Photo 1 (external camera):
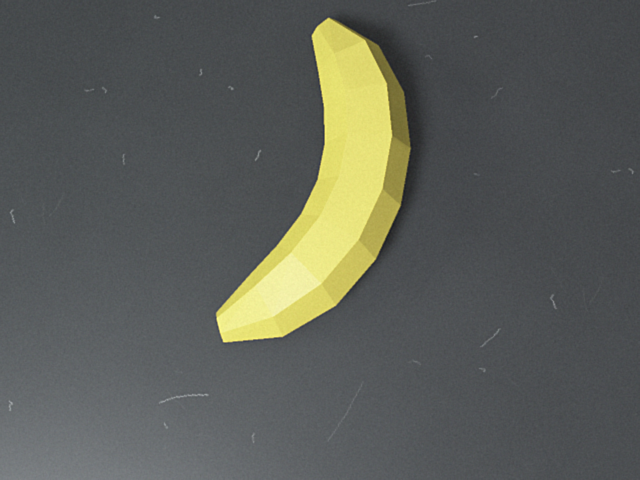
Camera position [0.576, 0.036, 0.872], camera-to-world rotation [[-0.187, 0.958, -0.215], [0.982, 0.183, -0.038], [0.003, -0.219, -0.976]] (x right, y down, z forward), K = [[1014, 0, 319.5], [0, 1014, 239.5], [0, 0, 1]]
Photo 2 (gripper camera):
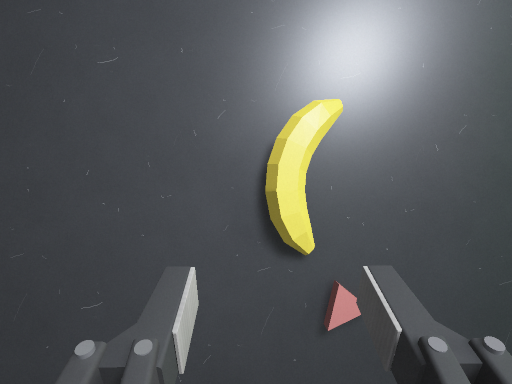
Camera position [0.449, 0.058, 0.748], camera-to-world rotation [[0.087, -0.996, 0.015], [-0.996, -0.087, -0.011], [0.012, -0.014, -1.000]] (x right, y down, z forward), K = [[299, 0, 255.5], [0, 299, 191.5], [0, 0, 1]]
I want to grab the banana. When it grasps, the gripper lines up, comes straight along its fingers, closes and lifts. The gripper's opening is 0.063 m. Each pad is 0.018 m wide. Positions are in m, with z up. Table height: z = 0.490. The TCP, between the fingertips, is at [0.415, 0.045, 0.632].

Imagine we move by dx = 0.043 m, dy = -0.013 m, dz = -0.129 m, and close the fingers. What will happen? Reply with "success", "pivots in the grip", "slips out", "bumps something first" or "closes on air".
success

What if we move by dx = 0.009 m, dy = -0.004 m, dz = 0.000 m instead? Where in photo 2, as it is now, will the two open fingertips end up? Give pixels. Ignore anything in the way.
[208, 264] and [370, 263]

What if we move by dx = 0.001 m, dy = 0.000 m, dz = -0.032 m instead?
[209, 263] and [336, 262]
